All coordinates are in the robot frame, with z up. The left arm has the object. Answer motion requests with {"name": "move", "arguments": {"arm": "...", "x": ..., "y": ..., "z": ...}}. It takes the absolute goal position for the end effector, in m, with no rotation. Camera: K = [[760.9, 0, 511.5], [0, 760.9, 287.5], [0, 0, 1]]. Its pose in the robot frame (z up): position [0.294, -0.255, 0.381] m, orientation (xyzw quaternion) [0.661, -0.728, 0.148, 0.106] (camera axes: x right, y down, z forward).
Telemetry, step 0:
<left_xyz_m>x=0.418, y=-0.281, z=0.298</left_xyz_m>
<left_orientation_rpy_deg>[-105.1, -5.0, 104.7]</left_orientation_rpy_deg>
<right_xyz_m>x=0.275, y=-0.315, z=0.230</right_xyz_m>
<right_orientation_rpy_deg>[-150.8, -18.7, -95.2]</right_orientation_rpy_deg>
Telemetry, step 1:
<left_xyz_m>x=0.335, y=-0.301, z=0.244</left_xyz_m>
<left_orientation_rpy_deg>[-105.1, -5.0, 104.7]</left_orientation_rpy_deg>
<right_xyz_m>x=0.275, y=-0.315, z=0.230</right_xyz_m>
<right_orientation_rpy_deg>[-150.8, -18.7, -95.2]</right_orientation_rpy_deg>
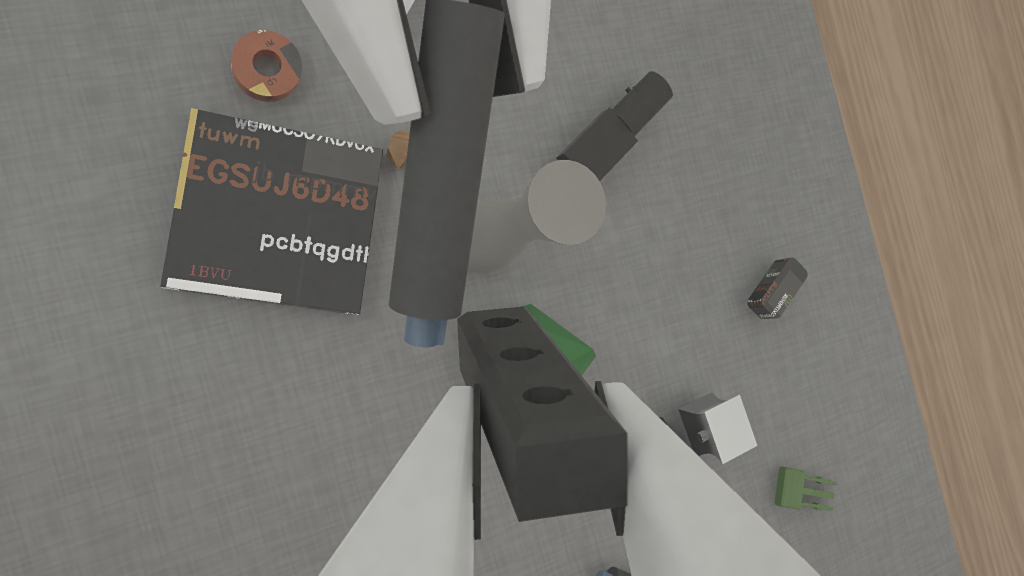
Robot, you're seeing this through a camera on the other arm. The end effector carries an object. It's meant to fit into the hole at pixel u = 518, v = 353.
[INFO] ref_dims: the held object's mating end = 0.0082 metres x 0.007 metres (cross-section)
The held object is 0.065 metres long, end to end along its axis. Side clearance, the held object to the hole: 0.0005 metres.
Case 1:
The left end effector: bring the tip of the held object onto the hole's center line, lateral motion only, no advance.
{"name": "move", "arguments": {"arm": "left", "x": 0.334, "y": -0.320, "z": 0.249}}
